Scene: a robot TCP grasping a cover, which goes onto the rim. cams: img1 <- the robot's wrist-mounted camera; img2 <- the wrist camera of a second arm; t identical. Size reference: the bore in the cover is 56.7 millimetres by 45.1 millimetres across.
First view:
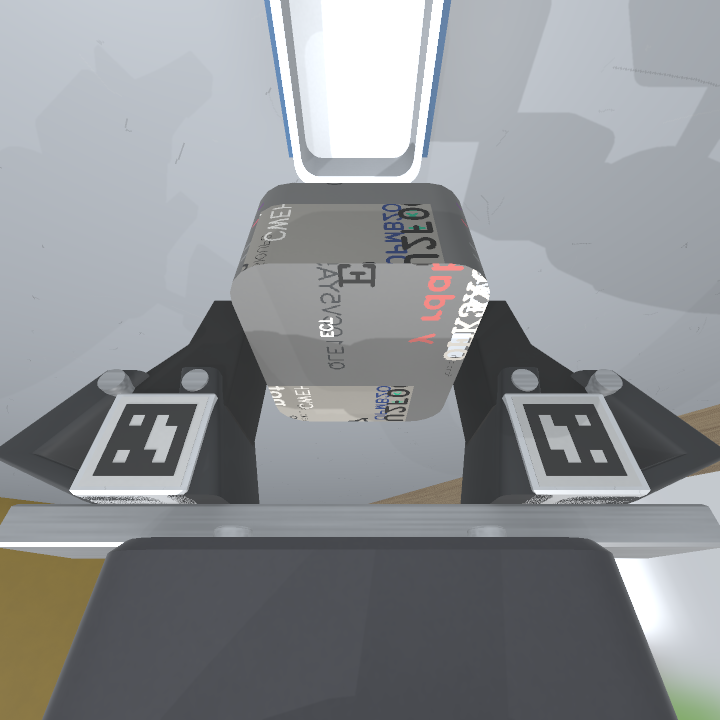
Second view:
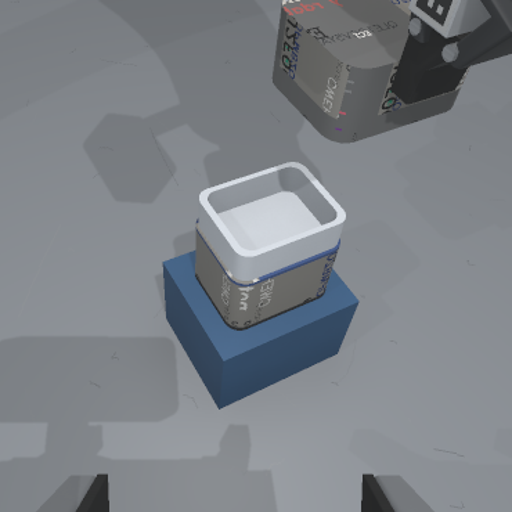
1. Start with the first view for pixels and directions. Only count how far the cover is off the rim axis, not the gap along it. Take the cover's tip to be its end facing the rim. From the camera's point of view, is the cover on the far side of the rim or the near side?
The far side
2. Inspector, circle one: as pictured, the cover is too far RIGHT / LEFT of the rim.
Right
